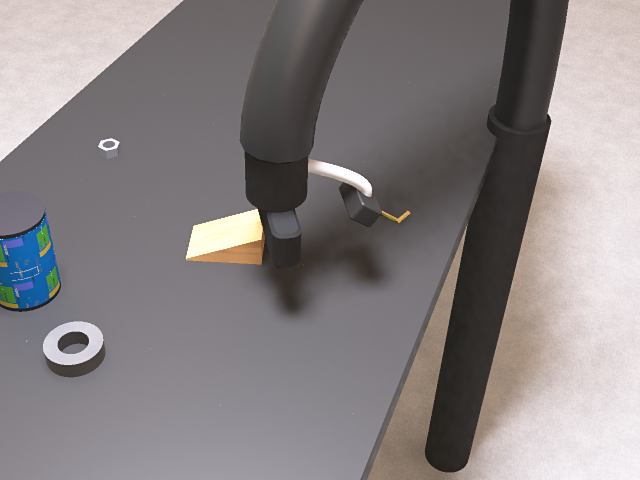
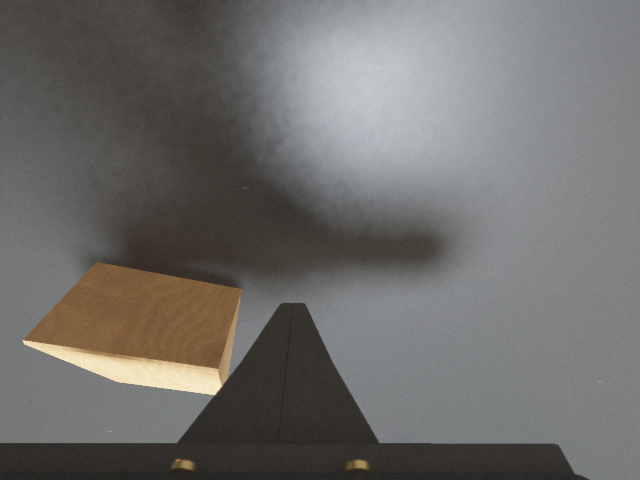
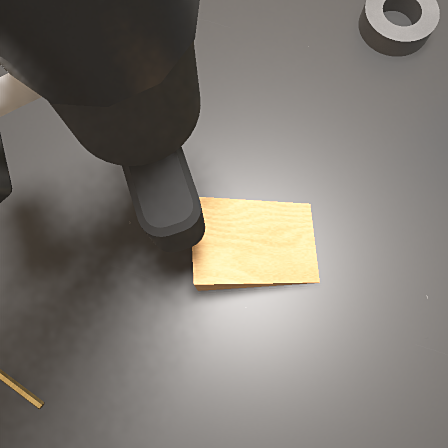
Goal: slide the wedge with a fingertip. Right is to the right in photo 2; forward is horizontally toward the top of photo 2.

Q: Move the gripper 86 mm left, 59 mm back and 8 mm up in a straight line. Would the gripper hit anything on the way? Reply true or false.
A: true
